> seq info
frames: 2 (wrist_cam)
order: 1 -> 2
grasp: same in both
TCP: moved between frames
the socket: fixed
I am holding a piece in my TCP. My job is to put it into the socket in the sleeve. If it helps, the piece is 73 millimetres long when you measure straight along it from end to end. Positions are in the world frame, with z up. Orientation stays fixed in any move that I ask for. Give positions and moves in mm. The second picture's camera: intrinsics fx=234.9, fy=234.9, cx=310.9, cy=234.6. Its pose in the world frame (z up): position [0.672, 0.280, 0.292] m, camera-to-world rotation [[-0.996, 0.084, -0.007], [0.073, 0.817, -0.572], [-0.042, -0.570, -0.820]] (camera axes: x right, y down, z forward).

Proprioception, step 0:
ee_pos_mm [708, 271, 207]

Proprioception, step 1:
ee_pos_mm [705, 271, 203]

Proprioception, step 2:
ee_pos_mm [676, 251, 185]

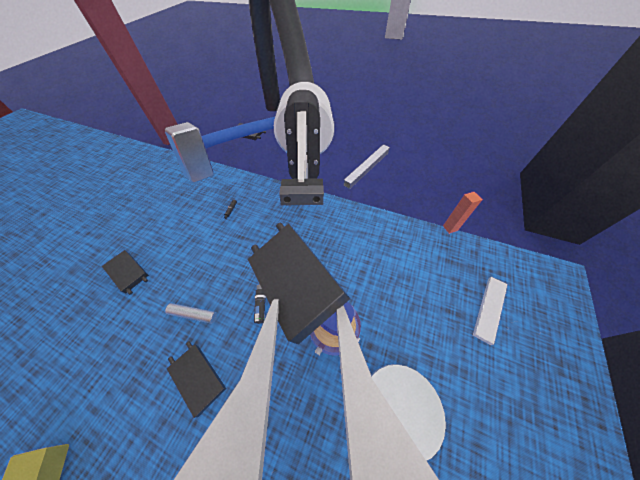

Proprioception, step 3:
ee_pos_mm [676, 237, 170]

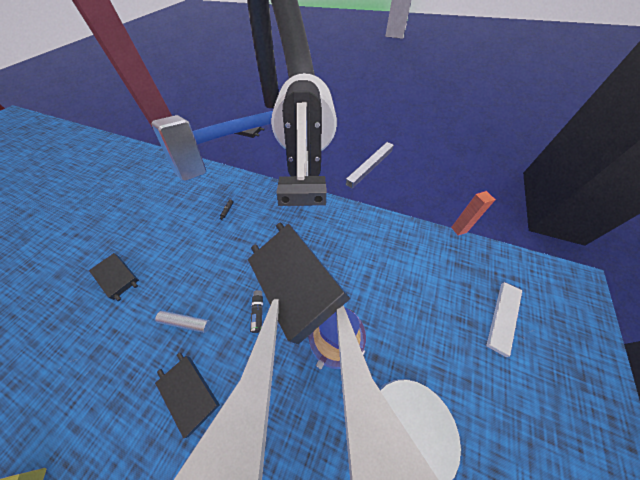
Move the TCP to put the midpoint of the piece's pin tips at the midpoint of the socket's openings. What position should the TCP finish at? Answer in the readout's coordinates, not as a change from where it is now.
[649, 219, 184]
